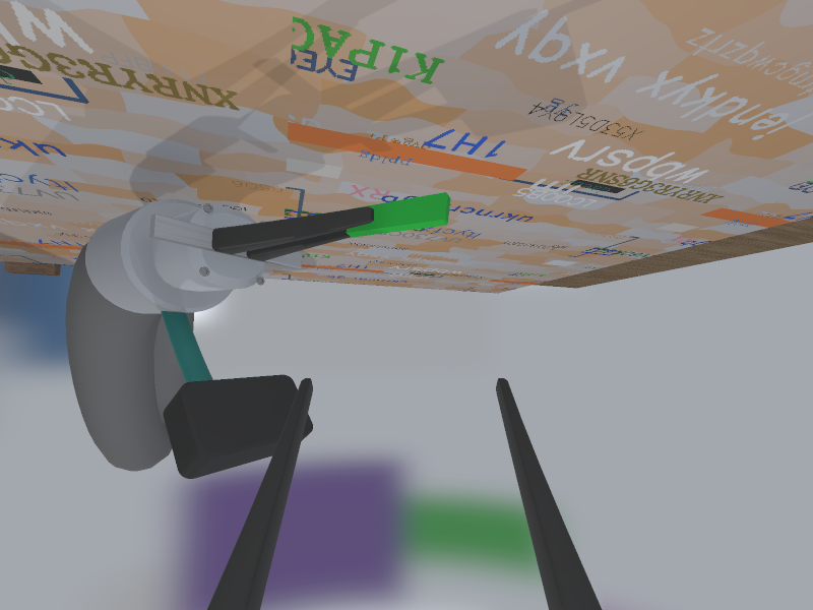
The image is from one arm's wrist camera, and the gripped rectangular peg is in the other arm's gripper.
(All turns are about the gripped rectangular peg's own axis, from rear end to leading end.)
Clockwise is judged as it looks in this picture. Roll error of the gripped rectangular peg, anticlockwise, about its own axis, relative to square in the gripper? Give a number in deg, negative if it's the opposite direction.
-12.2
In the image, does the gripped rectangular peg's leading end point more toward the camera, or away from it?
toward
